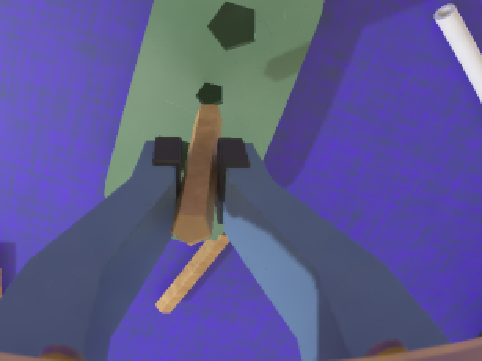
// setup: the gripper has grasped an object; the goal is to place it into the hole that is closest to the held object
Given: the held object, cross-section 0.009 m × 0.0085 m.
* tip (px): (209, 114)
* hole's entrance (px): (210, 95)
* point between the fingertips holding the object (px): (198, 167)
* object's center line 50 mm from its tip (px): (196, 198)
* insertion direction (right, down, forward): [0.01, -0.39, 0.92]
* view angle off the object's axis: 23.8°
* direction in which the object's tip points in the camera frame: [0.10, -0.36, 0.93]
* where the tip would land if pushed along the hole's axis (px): (207, 96)

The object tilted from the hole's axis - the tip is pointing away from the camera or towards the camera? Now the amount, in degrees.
away, 1.9°

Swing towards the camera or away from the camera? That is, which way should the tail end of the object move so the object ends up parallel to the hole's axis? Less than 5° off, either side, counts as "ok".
ok

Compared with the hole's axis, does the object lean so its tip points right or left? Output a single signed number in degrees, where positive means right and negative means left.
+5.2

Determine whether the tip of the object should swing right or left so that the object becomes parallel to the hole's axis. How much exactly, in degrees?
left, 5.2°

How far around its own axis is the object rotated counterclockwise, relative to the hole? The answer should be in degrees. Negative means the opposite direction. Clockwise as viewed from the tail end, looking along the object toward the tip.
+14.9

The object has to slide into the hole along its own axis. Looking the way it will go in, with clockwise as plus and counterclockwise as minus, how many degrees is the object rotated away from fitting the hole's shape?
-14.9°
